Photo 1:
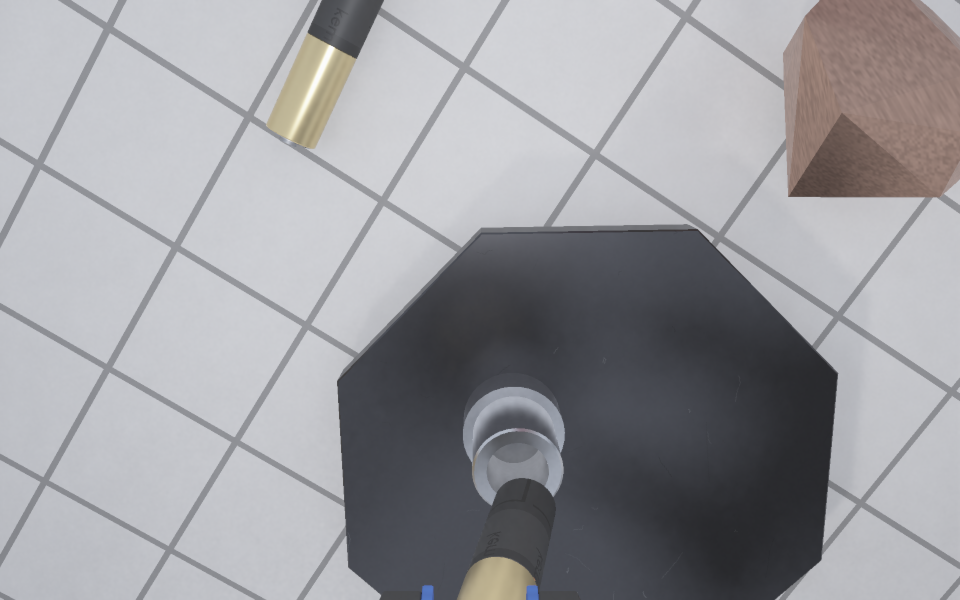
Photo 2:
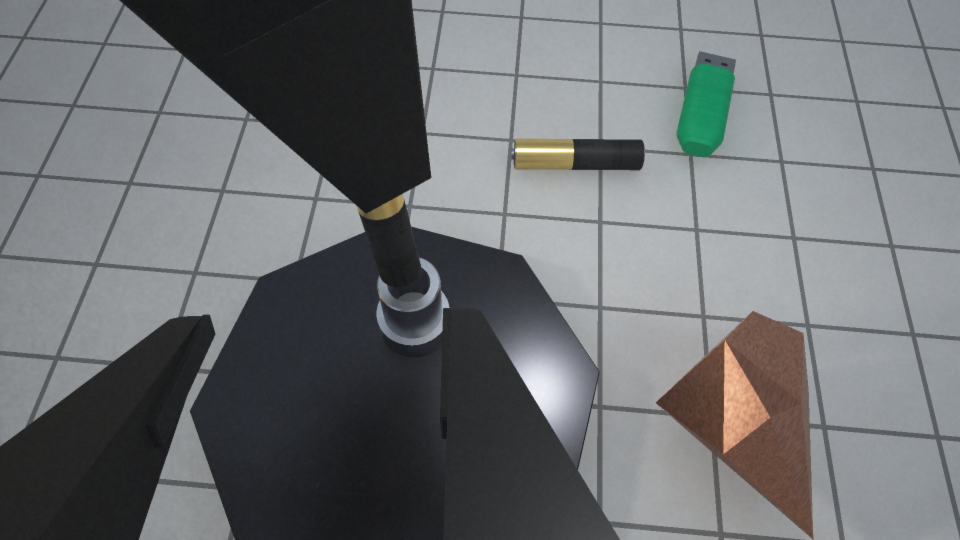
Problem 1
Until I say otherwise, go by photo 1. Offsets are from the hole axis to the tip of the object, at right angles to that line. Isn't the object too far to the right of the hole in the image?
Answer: Yes
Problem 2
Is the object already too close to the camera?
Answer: No
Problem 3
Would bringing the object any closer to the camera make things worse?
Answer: No
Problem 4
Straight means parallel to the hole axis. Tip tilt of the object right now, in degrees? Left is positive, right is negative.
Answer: -11°
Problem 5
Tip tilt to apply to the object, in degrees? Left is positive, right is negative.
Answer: +11°
